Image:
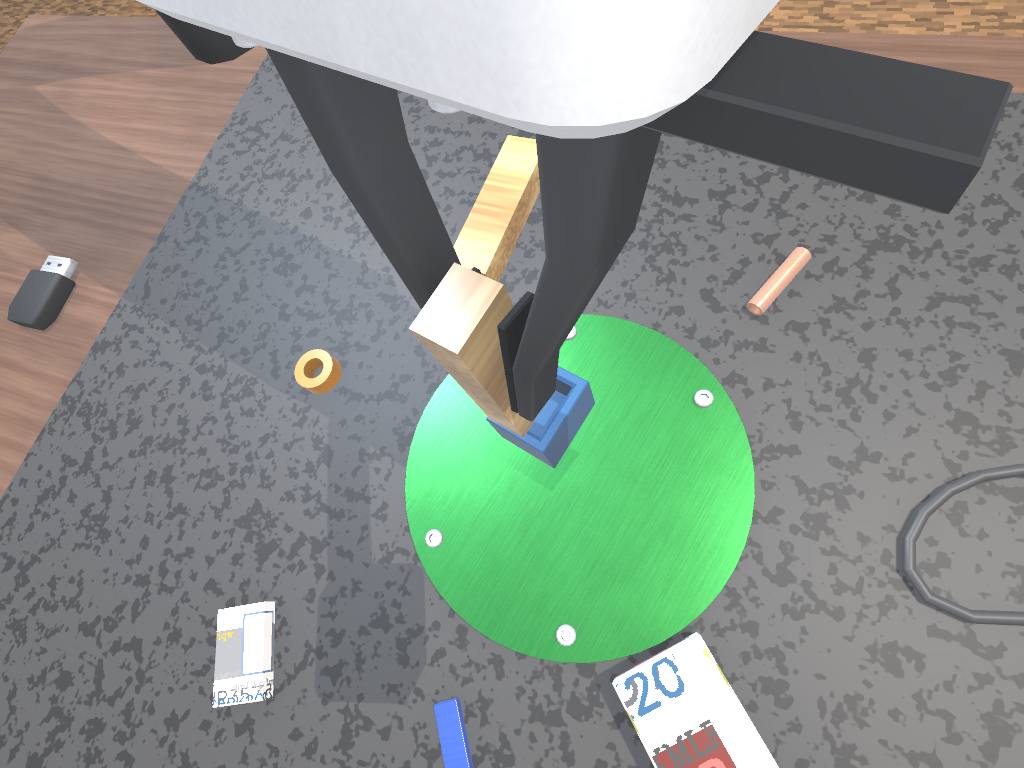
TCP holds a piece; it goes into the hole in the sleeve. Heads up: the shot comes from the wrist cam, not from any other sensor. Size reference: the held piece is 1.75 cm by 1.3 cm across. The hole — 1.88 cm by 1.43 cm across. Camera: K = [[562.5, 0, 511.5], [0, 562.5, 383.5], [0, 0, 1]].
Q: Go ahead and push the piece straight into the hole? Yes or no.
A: No. Move the piece 5 mm right and 1 mm toward the top of the picture. Then guide it straight in.
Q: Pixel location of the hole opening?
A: (536, 400)
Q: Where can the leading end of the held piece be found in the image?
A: (521, 403)
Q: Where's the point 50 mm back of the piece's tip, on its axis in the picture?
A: (474, 333)
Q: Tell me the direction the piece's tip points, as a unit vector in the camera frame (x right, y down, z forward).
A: [0.23, 0.35, 0.91]
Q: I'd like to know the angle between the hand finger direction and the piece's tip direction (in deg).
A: 15°
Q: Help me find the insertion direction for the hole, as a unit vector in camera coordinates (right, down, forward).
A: [0.23, 0.35, 0.91]
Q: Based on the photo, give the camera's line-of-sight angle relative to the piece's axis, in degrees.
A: 23°
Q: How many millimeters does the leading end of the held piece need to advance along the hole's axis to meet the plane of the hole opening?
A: 2 mm
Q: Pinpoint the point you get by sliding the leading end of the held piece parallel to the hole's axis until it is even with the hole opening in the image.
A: (522, 405)
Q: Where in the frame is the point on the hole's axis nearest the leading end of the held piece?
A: (535, 398)
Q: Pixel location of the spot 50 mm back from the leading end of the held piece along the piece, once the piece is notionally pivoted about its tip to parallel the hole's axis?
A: (474, 333)
